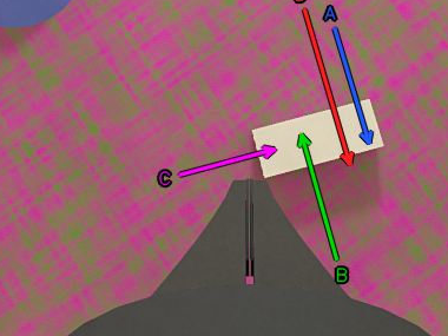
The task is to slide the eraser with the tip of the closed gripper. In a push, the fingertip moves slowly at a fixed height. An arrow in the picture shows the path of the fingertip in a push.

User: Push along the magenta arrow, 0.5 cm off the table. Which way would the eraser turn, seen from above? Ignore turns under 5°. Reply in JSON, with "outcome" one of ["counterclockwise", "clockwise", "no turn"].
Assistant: {"outcome": "no turn"}
